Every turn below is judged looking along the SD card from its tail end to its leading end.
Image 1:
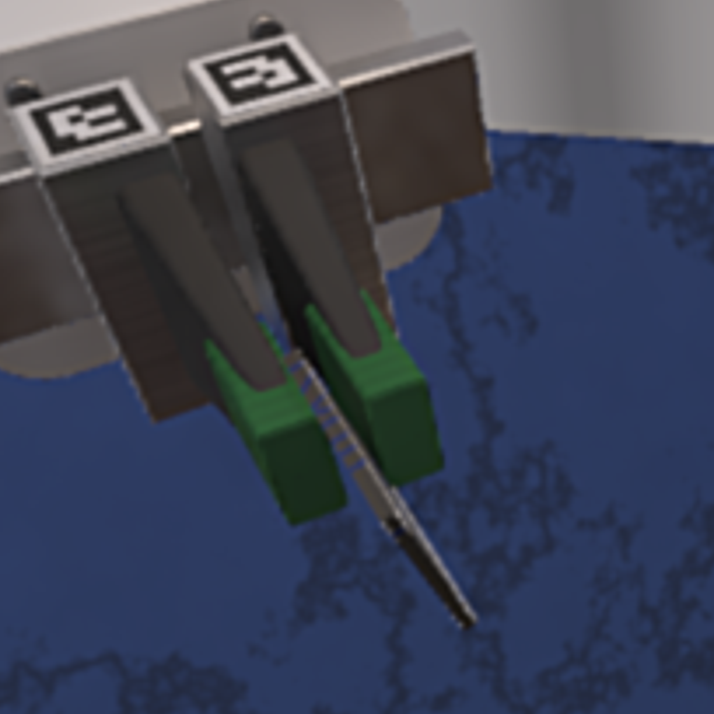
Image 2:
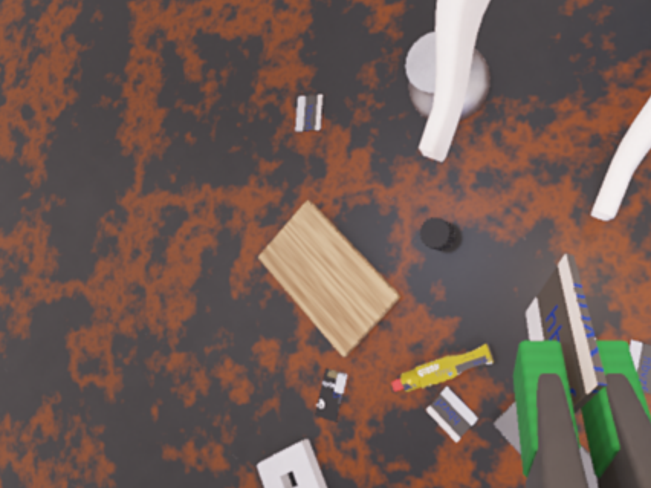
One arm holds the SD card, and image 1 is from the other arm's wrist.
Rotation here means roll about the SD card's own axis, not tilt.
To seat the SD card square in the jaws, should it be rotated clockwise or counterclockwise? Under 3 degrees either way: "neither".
Counterclockwise

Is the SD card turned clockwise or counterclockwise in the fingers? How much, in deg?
16 degrees clockwise
